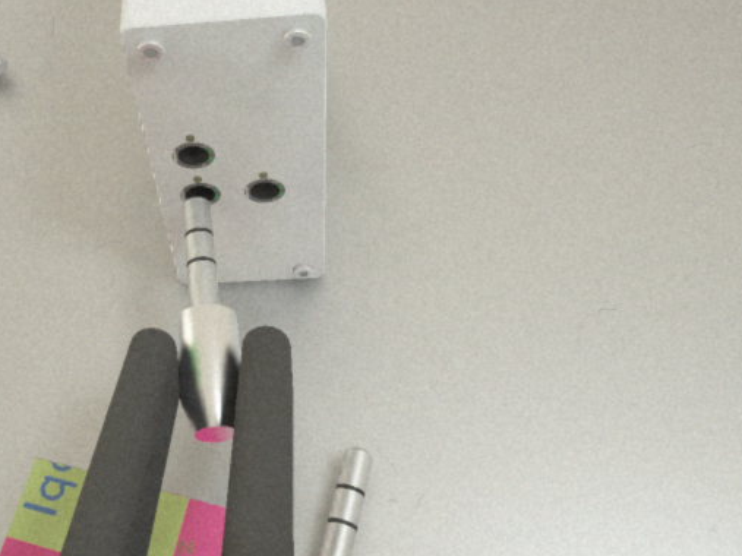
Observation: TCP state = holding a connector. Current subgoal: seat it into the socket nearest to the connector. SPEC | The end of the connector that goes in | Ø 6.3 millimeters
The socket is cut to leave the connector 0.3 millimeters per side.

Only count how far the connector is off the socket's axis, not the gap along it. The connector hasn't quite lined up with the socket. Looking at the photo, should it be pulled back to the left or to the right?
It should be pulled back to the right.
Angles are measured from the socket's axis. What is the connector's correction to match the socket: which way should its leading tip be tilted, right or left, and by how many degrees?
Right, 4 degrees
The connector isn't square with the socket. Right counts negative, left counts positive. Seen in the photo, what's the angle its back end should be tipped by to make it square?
4°
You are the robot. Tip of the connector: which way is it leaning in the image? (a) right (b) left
b
